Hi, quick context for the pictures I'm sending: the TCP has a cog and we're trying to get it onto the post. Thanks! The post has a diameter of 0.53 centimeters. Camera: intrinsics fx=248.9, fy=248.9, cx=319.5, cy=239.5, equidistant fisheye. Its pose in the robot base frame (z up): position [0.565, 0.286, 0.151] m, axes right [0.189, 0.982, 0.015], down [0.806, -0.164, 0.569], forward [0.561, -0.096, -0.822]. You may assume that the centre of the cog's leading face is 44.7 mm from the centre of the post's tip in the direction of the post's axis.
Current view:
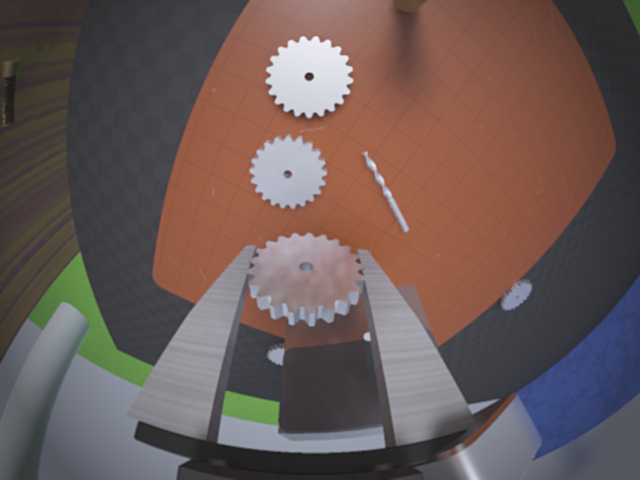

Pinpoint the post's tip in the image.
[368, 336]
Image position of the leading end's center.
[305, 279]
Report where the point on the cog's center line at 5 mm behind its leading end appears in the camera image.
[305, 270]
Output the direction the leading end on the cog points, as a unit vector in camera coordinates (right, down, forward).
[-0.06, 0.81, 0.58]
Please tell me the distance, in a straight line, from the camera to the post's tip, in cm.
13.5 cm
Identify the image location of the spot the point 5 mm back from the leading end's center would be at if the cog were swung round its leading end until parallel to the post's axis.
[302, 270]
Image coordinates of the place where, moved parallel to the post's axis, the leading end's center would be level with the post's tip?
[324, 336]
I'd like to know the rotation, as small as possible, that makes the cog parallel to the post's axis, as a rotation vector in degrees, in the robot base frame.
[0, -1, 14]
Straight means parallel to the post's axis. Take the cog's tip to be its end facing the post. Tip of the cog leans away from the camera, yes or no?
Yes
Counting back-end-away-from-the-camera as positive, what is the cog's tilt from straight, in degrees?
-2 degrees
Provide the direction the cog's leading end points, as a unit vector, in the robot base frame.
[0.97, -0.24, -0.01]
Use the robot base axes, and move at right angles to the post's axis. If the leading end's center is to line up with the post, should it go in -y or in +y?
+y
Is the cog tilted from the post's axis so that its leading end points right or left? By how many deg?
Left, 14°
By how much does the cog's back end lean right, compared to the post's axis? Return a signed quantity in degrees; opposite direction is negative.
+14
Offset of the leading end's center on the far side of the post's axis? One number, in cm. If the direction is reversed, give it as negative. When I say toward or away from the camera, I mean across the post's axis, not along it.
+0.6
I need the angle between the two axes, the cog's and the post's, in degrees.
14°
